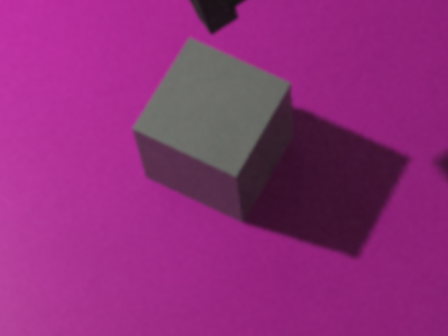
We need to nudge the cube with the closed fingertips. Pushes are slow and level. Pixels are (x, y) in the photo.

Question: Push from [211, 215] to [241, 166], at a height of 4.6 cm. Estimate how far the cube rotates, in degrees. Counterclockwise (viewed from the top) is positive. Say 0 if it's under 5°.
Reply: 19
